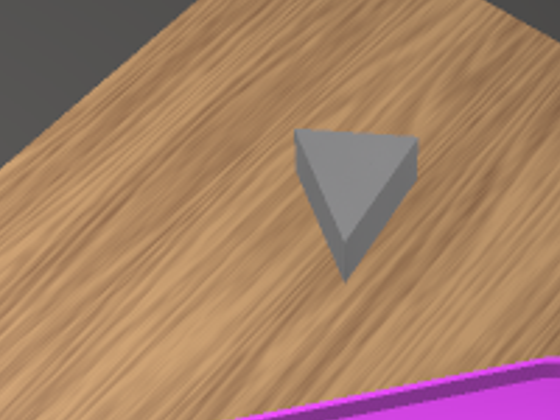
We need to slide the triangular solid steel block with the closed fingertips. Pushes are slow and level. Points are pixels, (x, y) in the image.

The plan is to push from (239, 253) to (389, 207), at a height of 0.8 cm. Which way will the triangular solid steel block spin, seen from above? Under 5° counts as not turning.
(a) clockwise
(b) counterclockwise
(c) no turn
b

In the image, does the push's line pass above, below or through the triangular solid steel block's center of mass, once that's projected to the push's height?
Below it

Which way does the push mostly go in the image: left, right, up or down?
right
